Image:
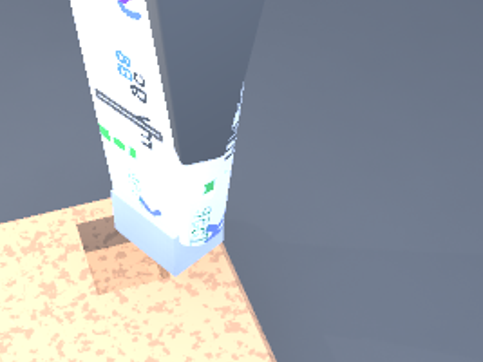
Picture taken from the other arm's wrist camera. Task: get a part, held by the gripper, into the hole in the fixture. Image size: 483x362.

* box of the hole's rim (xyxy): [75, 207, 171, 295]
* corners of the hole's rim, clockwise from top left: (75, 224), (144, 207), (171, 277), (97, 295)
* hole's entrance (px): (122, 249)
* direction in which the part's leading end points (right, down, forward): [0.07, 0.70, 0.71]
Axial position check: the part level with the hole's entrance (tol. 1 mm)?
yes
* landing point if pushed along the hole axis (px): (168, 237)
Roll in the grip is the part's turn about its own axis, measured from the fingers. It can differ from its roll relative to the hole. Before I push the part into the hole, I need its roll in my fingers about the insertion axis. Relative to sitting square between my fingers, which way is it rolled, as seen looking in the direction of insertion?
Counterclockwise
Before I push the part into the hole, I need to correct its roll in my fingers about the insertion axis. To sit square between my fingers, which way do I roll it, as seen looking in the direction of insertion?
Clockwise
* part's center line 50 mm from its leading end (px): (160, 100)
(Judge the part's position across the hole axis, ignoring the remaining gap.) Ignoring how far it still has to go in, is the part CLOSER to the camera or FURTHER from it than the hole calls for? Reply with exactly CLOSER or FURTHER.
FURTHER
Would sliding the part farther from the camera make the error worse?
Yes
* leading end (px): (168, 237)
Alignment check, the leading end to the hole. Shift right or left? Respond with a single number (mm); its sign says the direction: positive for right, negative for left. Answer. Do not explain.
-13.4
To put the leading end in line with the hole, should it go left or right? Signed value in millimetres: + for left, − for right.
13.4
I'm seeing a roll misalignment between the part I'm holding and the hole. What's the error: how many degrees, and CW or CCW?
27° CCW
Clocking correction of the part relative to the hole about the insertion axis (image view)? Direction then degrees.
CW 27 deg
